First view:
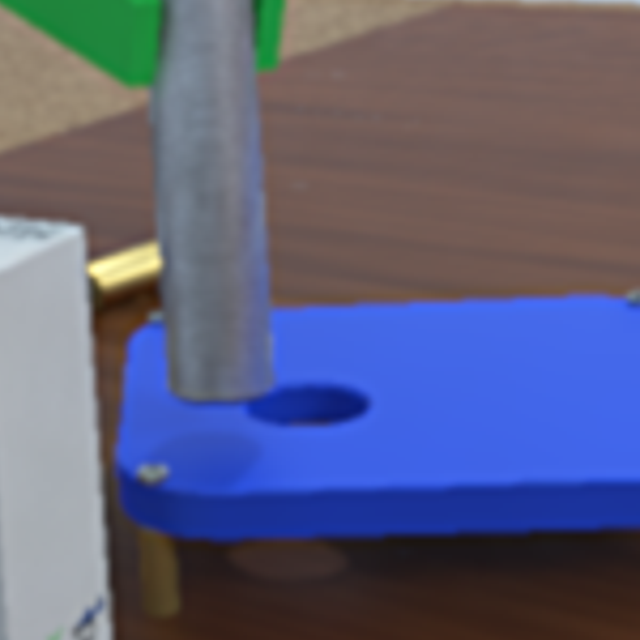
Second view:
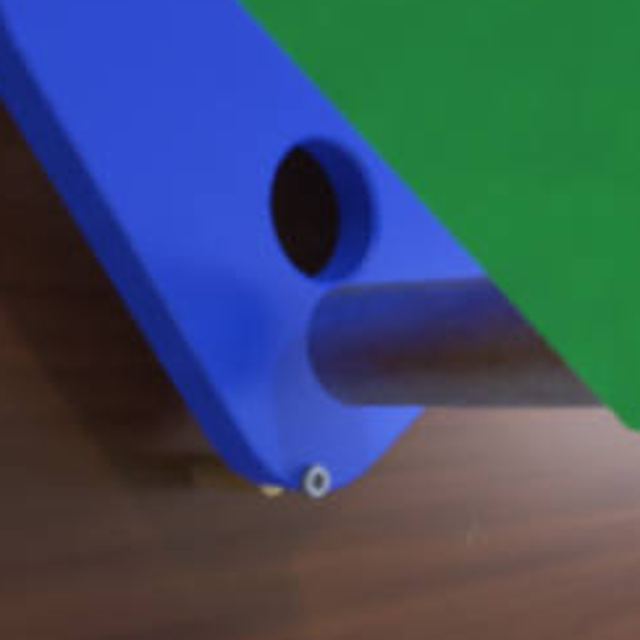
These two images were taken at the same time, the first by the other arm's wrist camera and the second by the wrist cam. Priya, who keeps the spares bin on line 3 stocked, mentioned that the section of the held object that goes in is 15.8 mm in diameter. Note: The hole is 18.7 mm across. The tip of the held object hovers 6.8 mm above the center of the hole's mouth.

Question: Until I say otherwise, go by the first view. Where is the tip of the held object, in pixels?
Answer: [221, 392]
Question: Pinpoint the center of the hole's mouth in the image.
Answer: [306, 403]
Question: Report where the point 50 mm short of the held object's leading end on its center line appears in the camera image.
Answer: [200, 55]
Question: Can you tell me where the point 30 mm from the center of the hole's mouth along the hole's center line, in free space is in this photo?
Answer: [296, 213]
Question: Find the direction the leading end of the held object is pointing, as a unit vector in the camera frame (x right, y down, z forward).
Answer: [0.07, 0.99, 0.08]
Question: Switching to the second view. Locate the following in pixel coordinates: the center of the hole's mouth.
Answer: [328, 212]
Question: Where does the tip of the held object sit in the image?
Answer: [348, 345]
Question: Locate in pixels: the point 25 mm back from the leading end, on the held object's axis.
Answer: [502, 341]
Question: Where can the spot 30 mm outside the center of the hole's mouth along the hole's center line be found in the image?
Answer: [514, 208]
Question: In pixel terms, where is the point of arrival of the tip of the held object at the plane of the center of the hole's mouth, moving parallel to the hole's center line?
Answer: [309, 344]
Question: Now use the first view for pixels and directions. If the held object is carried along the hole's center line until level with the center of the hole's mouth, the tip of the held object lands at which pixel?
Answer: [223, 436]
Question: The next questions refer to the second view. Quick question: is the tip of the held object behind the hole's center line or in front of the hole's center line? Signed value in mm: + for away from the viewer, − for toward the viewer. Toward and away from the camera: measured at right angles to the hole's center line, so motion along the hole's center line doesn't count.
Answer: -4.8
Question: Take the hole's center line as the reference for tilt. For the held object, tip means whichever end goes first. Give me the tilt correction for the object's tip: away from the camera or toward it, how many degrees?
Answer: Toward the camera, 2.0°
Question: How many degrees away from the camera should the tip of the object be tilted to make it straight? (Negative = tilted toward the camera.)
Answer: -2.0°
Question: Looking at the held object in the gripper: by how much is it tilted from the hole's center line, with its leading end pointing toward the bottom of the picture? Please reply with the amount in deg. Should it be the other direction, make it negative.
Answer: 2.9
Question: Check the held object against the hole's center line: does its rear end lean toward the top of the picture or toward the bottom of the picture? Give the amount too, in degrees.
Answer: up, 2.9°
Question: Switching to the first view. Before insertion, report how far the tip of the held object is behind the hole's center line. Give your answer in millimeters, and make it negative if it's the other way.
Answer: -12.7
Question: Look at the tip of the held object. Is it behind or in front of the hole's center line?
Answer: in front
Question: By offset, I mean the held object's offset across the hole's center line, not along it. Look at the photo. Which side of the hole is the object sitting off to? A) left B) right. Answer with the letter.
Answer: A
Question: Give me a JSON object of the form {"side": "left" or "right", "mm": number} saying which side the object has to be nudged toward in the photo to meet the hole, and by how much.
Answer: {"side": "right", "mm": 12.6}
